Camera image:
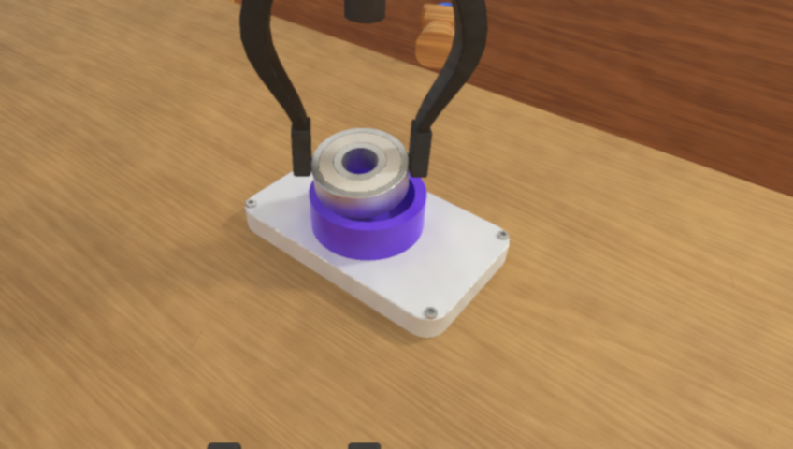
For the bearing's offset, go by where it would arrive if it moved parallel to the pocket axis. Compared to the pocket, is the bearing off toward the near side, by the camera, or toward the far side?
Toward the far side, 1 mm.
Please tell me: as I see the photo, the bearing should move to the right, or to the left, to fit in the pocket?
To the right
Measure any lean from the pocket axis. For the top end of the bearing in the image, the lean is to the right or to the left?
left
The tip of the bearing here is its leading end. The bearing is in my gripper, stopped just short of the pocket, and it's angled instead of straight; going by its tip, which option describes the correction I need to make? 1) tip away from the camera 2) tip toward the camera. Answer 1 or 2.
2
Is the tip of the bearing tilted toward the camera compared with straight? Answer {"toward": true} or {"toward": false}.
{"toward": false}
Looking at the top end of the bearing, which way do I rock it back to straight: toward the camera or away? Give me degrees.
Away from the camera, 10°
